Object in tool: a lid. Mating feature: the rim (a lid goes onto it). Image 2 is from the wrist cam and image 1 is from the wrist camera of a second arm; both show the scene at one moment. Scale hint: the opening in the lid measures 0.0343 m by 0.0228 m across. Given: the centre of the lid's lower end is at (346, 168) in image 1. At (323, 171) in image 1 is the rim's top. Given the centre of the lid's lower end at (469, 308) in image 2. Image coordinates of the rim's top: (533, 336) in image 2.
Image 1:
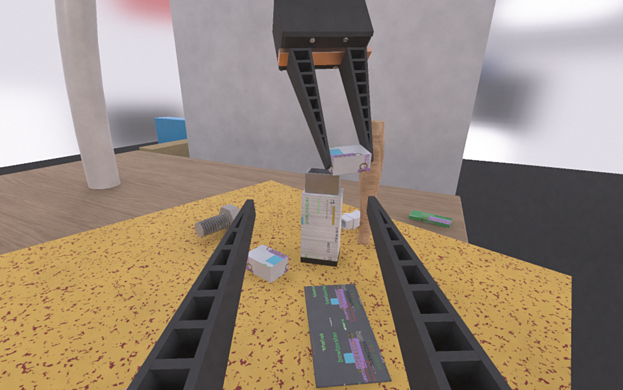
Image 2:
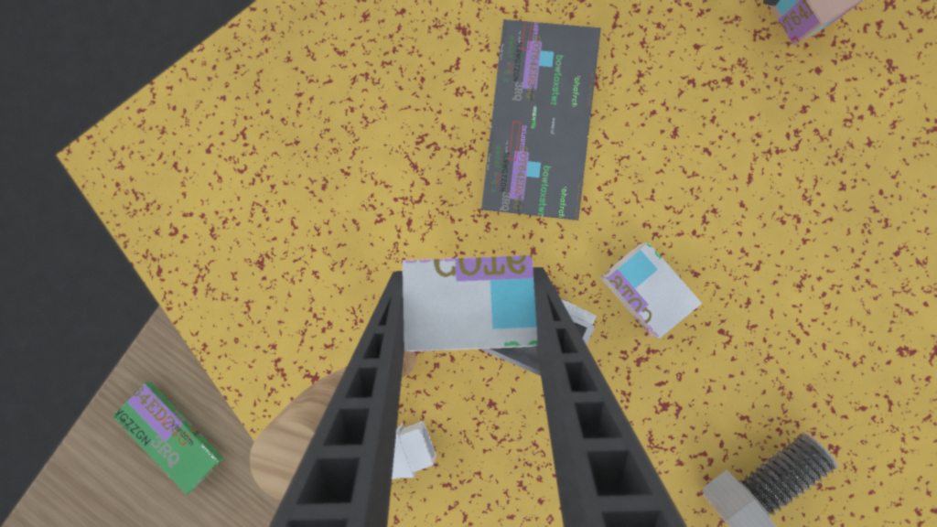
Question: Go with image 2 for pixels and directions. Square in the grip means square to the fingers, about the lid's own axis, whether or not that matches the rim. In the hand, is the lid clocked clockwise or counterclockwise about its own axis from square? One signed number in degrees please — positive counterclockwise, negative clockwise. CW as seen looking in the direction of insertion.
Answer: 0.9

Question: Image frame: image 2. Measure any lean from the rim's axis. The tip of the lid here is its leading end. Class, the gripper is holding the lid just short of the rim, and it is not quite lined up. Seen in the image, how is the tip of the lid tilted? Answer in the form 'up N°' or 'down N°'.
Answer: down 9.5°

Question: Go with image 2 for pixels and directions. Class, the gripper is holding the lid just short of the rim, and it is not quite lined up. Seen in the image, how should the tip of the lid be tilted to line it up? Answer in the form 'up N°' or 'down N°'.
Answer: up 9.5°

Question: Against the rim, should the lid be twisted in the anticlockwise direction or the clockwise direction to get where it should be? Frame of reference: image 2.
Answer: clockwise

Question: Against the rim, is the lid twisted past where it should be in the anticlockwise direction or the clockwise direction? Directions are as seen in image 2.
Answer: anticlockwise

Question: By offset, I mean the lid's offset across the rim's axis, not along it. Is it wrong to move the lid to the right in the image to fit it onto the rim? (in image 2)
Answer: No

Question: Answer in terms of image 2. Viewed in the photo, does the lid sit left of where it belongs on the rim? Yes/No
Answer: Yes

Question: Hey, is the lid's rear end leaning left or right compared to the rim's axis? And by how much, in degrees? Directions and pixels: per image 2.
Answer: 3.3° right

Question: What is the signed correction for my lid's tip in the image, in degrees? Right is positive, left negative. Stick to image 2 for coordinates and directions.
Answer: 3.3°

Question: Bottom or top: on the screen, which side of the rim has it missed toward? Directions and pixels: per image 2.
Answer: top

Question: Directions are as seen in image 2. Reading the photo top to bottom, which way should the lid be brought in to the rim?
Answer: Toward the bottom
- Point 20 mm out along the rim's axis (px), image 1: (324, 151)
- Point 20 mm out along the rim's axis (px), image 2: (537, 344)
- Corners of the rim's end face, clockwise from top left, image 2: (499, 284), (594, 326), (567, 388), (472, 345)
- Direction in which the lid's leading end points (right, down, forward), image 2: [0.00, 0.17, 0.98]
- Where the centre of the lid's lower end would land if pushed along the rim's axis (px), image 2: (470, 306)
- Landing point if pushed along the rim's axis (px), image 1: (346, 173)

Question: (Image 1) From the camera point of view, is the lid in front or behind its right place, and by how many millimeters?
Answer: In front, 2.6 mm

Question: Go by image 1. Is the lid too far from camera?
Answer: No
